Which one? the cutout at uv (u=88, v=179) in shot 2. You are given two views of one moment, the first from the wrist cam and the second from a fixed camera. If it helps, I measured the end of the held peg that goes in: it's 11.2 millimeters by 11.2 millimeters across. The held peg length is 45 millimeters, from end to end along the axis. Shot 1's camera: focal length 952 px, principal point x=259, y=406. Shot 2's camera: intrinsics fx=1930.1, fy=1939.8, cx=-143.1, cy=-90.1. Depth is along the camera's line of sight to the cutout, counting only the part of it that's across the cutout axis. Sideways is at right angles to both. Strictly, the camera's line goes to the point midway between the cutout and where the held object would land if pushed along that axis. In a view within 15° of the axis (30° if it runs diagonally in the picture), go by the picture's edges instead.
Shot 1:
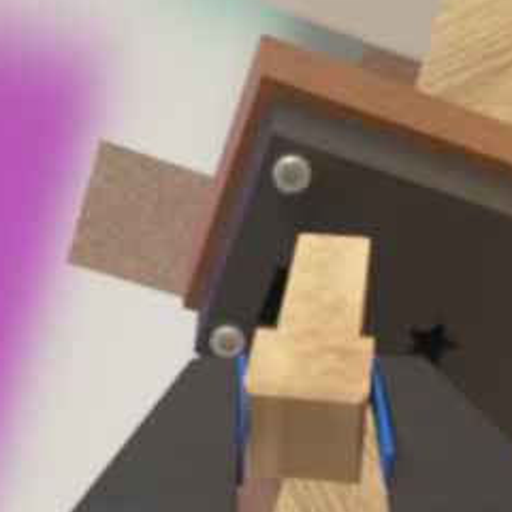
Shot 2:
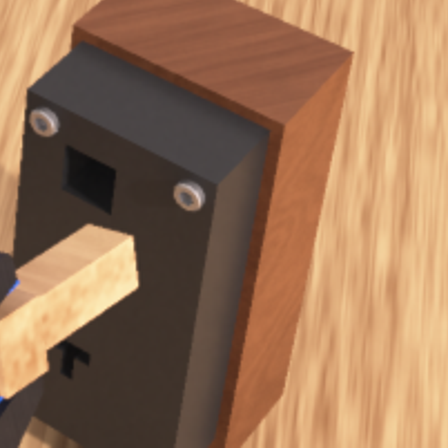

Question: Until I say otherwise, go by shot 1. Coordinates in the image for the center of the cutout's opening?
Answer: x=298, y=303
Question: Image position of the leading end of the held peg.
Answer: x=333, y=266
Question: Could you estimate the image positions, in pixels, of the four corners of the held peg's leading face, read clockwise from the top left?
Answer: x=300, y=234, x=369, y=238, x=364, y=298, x=298, y=293
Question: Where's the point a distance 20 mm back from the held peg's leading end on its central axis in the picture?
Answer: x=321, y=334
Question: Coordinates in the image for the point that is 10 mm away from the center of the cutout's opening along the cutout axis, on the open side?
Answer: x=300, y=330
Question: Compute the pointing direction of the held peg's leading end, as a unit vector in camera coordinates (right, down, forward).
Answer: [0.15, -0.62, 0.77]
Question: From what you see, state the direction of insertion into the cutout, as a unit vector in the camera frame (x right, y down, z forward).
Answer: [0.00, -0.57, 0.82]
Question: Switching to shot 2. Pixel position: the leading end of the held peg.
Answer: x=113, y=255
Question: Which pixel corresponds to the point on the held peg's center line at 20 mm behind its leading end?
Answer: x=50, y=297
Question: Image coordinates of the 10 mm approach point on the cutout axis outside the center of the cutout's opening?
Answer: x=62, y=204
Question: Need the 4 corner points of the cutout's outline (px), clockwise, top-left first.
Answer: x=65, y=144, x=116, y=170, x=110, y=215, x=60, y=188
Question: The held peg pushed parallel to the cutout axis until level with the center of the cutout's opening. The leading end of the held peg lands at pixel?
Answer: x=155, y=212
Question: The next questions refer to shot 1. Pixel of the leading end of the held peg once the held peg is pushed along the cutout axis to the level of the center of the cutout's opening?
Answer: x=327, y=226
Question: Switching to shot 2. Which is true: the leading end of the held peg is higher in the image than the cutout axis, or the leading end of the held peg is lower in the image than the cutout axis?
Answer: Lower
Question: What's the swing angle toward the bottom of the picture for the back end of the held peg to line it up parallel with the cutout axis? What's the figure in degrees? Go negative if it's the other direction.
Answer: 9
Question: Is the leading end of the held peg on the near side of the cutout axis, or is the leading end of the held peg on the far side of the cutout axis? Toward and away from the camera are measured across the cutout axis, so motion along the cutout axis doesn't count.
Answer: Near side
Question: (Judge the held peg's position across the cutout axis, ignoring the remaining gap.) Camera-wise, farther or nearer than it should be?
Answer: Nearer
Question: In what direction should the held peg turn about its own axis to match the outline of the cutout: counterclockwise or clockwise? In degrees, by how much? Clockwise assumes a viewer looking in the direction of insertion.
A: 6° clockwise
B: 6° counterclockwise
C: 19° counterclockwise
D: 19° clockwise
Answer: D
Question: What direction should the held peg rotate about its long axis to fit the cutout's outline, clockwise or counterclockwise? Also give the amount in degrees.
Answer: 19° clockwise
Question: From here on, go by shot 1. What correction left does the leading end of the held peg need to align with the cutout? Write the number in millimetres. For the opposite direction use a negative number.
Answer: 6.8
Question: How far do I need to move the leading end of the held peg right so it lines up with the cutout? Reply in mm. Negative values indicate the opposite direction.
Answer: -6.8
